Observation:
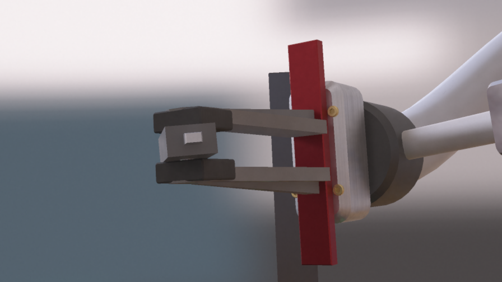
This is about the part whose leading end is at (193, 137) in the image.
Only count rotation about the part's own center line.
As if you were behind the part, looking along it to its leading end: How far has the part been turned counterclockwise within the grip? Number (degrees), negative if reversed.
-2.5
